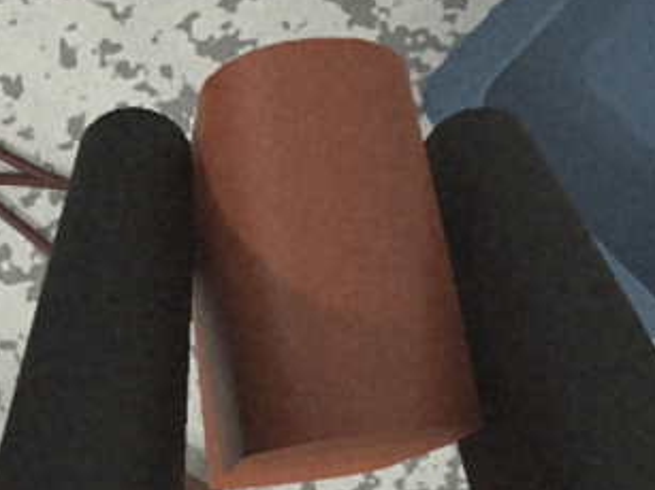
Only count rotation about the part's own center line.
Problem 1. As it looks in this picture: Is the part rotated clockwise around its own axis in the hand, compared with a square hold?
yes
